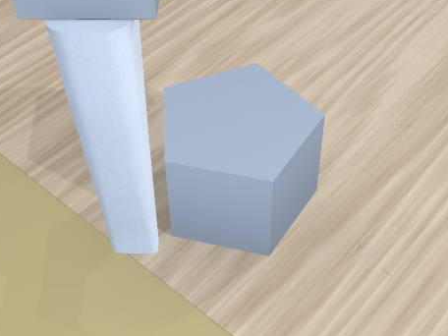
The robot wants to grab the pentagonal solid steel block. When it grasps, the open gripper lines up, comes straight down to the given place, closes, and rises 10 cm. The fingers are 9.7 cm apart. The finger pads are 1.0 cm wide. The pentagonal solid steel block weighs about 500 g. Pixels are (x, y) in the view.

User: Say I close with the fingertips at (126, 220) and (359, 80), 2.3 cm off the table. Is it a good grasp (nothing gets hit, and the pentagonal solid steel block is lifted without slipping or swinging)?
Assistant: Yes
